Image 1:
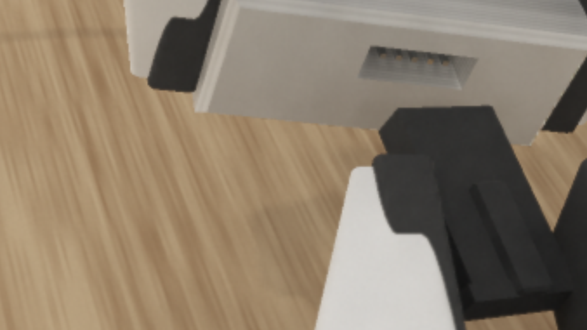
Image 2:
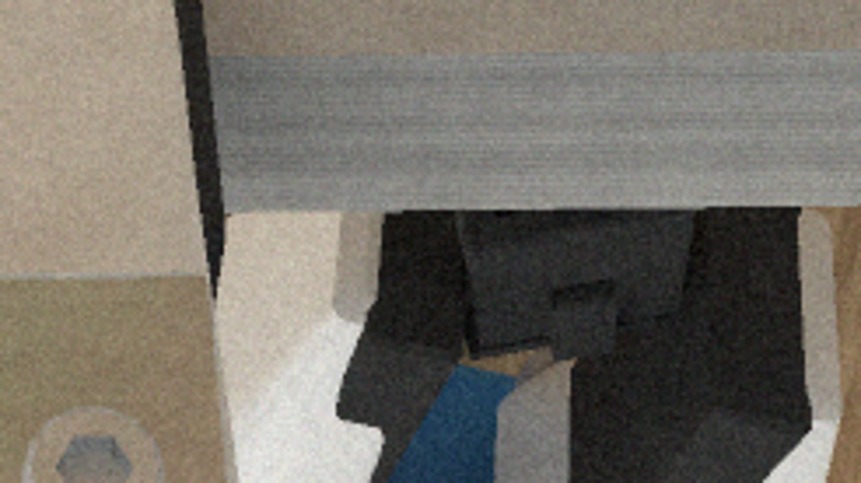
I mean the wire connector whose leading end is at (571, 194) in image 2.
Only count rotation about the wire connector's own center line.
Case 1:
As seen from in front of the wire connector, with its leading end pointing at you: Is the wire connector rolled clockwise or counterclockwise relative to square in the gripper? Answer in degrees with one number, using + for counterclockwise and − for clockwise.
19
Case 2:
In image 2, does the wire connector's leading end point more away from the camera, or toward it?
Toward
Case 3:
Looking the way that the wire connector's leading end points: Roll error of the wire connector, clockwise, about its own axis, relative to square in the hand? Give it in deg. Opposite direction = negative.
19
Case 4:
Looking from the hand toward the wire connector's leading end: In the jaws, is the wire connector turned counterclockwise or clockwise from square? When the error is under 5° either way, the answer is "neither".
Clockwise
